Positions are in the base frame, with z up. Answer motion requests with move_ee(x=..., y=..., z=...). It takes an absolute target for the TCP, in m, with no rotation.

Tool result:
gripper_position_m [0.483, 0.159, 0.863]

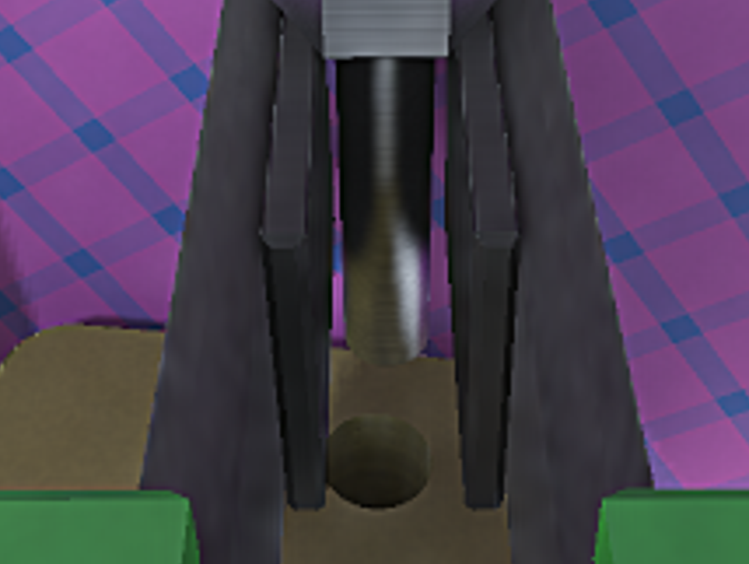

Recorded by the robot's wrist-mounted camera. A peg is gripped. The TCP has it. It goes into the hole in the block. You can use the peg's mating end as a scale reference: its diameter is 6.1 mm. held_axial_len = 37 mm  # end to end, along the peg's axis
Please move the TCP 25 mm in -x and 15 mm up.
move_ee(x=0.458, y=0.159, z=0.878)
